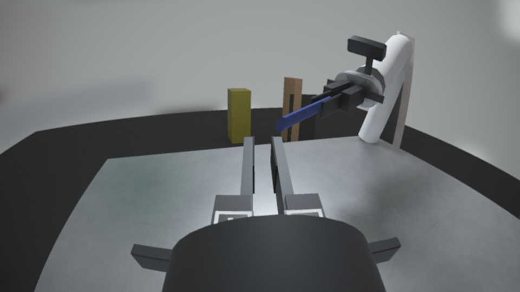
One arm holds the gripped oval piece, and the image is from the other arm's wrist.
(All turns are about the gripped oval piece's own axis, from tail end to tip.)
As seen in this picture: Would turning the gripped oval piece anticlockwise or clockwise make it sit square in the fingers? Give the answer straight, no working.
anticlockwise
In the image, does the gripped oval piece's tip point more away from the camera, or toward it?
toward
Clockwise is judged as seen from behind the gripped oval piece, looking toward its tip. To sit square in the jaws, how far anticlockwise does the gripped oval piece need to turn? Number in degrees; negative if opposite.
-25
